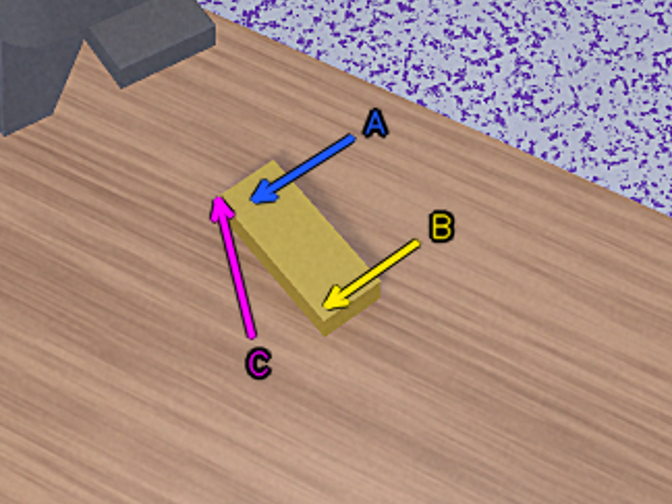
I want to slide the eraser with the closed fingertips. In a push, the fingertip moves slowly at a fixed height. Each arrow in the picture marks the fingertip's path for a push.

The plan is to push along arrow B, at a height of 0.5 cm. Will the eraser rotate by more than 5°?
Yes
